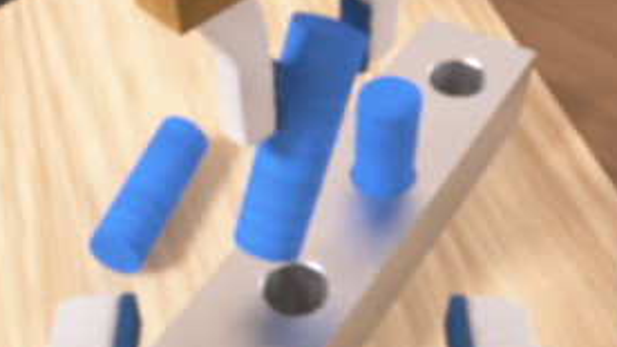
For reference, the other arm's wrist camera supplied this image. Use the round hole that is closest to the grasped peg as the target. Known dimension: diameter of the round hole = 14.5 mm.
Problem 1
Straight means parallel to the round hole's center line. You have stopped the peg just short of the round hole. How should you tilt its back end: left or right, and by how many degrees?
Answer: Left, 18°
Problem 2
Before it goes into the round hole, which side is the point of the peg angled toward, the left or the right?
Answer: It's angled toward the left.
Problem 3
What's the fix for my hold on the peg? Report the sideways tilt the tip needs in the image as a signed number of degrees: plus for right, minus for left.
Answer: 18°
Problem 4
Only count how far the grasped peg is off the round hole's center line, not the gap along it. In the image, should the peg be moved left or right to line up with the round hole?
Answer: Right
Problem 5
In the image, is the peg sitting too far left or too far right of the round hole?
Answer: Left
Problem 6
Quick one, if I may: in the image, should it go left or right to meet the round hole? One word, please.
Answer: right
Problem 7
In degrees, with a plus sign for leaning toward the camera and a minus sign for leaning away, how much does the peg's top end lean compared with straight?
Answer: -21°
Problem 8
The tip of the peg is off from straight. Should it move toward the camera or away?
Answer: away
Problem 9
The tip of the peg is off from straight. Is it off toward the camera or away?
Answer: toward
